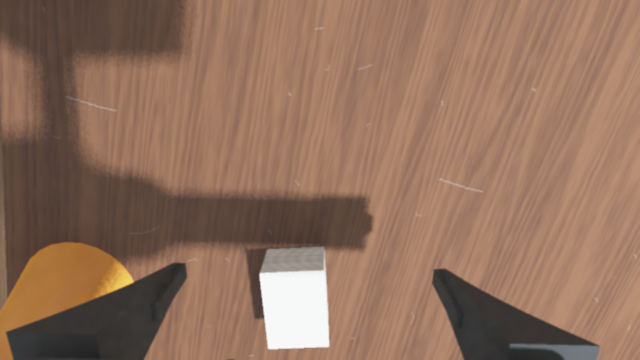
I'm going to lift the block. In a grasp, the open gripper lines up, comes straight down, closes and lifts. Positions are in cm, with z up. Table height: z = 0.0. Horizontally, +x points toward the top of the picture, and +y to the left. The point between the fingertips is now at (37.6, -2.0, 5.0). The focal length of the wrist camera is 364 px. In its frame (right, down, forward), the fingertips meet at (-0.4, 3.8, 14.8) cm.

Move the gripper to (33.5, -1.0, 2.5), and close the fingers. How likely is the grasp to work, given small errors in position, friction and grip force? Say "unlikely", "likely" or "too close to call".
too close to call
